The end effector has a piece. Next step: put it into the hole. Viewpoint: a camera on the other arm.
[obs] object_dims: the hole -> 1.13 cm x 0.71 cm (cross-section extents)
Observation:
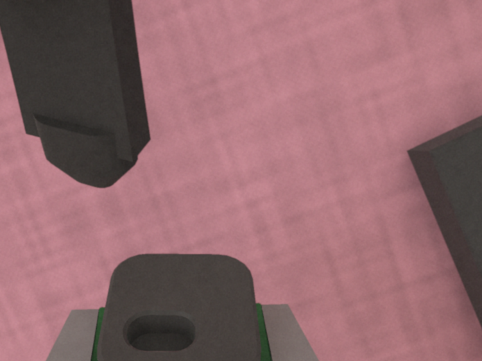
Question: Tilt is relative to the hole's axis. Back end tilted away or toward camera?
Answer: toward
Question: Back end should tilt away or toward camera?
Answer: away
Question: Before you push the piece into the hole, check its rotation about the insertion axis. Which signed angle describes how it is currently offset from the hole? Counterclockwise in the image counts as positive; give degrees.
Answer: -21.3°
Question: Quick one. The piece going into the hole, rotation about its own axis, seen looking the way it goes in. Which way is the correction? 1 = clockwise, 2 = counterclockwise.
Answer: 2
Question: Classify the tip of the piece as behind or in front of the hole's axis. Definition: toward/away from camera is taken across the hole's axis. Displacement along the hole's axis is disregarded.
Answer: Behind
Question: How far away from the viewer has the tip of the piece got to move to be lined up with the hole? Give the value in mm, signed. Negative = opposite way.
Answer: -1.3
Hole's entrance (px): (161, 330)
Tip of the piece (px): (95, 176)
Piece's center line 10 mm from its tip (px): (81, 101)
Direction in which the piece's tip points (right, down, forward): [-0.01, 0.69, 0.72]
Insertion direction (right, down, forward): [-0.01, 0.75, 0.66]
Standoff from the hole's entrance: 29.8 mm
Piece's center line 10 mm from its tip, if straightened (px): (83, 97)
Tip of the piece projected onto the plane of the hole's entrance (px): (120, 329)
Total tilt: 4.8 degrees
